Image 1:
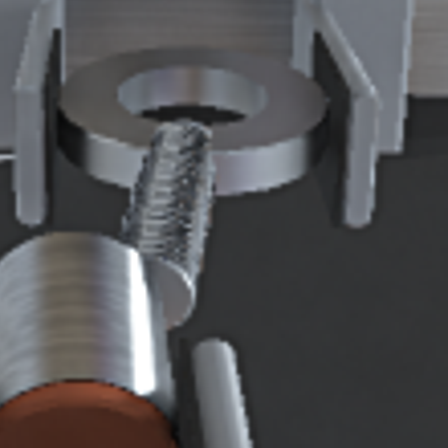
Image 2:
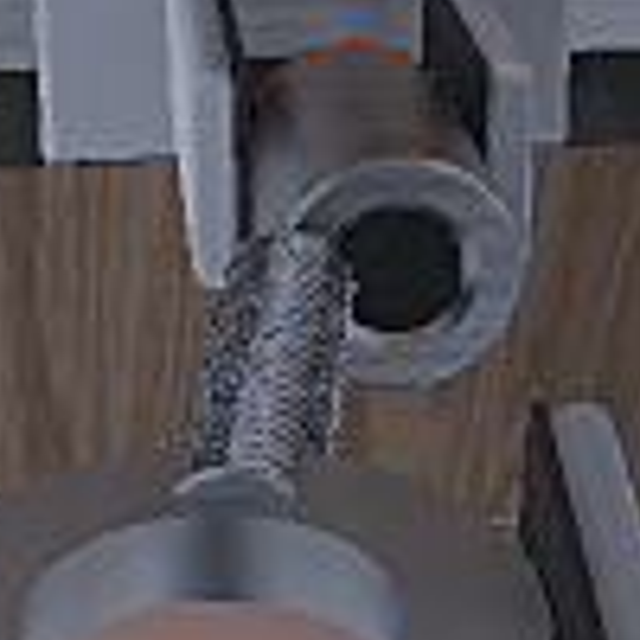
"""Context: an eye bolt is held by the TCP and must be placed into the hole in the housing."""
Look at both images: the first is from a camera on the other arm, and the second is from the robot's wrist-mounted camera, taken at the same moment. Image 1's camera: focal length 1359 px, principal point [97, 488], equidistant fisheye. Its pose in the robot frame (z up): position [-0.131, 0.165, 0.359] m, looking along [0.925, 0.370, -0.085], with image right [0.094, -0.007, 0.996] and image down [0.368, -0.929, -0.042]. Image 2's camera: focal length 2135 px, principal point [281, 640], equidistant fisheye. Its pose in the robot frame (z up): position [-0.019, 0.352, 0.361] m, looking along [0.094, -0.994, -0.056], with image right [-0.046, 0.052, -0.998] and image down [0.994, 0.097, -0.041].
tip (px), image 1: [150, 296]
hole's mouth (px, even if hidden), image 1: [71, 307]
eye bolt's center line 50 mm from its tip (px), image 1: [200, 78]
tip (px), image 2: [289, 285]
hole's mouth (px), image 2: [399, 277]
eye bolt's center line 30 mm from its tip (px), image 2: [235, 546]
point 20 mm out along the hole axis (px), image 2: [453, 431]
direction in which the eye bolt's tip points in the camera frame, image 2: [0.09, -0.56, 0.82]
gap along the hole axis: 0.10 cm
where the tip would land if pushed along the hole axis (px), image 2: [287, 278]
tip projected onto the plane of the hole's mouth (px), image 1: [150, 302]

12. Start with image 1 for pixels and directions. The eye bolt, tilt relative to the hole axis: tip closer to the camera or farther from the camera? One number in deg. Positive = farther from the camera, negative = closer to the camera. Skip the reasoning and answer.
-1.0

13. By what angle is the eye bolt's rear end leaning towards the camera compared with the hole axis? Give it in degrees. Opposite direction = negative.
-1.0

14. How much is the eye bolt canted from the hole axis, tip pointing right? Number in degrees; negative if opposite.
-10.5

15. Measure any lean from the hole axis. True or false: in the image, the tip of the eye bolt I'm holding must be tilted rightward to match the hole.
True

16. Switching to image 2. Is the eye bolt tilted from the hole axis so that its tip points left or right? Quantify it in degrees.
right, 10.3°

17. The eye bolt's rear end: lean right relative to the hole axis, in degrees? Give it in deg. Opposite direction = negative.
-10.3
